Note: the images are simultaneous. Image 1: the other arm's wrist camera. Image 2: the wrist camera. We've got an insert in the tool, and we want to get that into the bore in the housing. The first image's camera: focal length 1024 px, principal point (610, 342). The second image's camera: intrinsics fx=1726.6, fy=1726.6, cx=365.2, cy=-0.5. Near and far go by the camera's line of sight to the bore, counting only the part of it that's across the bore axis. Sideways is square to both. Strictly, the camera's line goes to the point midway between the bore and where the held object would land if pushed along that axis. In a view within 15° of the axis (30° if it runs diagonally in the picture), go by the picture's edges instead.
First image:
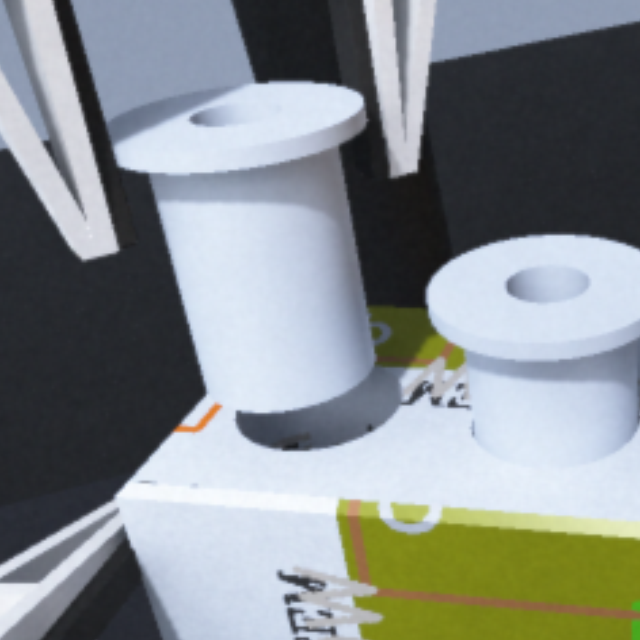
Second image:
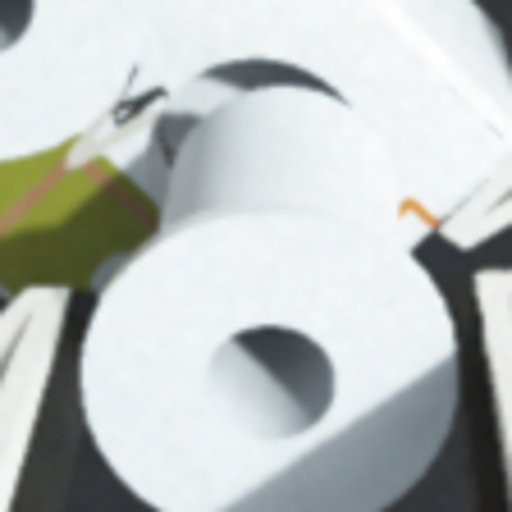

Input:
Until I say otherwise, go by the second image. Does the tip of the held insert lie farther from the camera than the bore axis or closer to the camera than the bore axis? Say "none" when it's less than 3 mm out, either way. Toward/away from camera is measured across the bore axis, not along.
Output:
none
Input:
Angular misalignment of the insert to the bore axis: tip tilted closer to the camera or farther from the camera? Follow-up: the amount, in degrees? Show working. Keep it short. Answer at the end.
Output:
If it were straight, the insert would be seen about 24° from end-on
It's seen about 26° from end-on
Its back end leans 26 - 24 = 2° farther from the camera, so its tip points closer to the camera
=> Closer, 2°
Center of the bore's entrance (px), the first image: (320, 403)
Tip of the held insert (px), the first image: (292, 369)
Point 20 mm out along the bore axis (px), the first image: (290, 250)
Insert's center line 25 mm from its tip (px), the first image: (246, 160)
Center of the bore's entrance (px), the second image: (257, 163)
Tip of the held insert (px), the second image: (283, 191)
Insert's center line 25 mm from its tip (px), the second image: (272, 345)
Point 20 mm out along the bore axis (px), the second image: (246, 264)
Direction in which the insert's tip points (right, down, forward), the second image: [-0.02, -0.33, 0.94]
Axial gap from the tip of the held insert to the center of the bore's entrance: 5.6 mm
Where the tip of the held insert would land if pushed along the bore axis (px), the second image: (284, 165)
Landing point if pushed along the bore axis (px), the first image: (300, 409)
